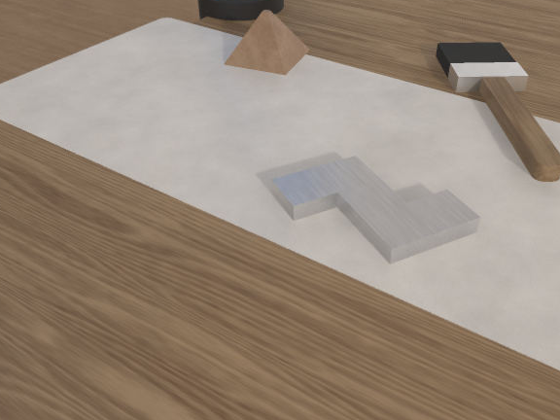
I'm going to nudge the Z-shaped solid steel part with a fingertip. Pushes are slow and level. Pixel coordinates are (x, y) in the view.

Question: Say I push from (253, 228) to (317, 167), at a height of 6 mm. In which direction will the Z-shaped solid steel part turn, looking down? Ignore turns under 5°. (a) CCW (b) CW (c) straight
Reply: b
